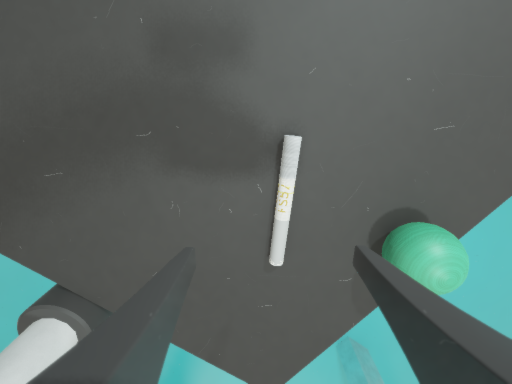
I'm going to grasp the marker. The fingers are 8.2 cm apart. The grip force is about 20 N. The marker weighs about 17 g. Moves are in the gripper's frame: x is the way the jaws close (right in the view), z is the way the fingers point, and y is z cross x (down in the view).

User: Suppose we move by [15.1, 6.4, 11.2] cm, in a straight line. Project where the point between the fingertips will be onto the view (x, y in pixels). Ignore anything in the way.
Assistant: [404, 244]

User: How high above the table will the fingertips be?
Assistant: 1.5 cm

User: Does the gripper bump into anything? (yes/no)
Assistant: yes
